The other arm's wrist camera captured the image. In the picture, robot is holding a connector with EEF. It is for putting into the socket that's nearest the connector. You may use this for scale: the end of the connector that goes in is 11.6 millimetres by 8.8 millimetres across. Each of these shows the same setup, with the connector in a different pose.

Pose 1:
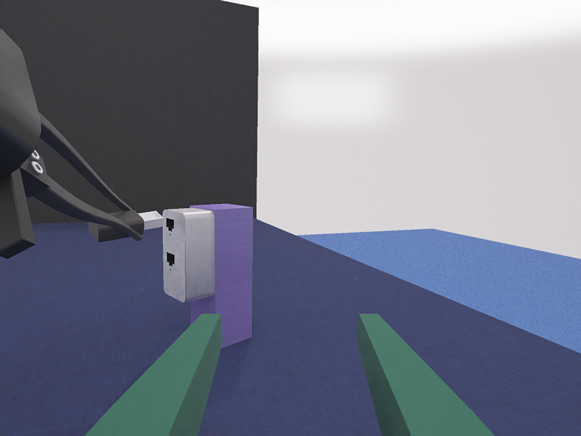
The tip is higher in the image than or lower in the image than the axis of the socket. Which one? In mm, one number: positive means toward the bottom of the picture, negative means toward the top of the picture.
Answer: -4

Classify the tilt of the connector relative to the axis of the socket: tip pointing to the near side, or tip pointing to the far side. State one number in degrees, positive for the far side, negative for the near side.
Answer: -1
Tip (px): (159, 218)
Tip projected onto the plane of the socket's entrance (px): (173, 217)
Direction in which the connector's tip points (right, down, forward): [0.72, -0.15, 0.68]

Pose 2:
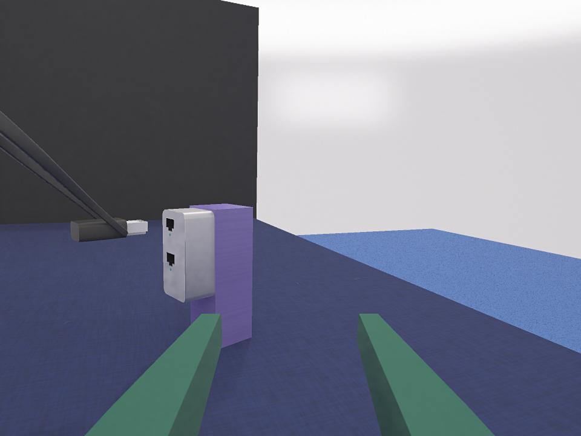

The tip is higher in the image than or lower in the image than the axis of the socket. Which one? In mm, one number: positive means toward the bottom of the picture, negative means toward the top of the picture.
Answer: 0

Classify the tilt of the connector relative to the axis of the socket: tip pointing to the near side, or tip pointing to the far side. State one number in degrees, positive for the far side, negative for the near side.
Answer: 0
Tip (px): (144, 225)
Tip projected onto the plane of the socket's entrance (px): (170, 223)
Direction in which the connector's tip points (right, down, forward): [0.72, -0.06, 0.69]
